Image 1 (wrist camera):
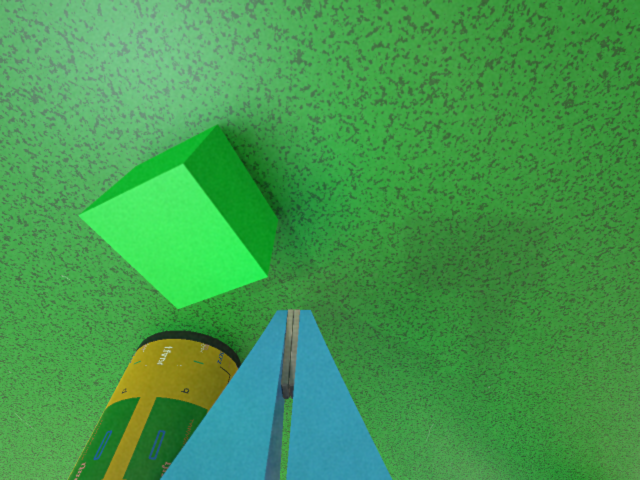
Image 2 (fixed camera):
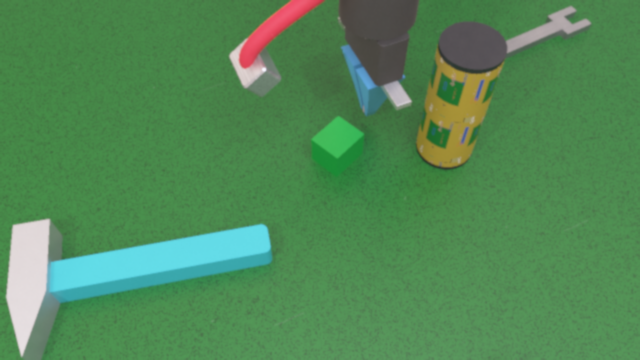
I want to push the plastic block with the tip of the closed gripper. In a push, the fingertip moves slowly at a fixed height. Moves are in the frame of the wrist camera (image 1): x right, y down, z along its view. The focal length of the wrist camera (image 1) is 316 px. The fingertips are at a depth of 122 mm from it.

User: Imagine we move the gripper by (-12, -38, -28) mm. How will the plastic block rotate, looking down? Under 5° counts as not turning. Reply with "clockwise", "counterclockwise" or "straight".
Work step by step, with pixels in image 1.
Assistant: The push goes from (294, 315) to (248, 211).
In image 1, it goes mostly up.
The center of mass is at (197, 218).
The push's line passes right of the center of mass.
Pushing up, right of the center of mass, turns it counterclockwise.
Answer: counterclockwise
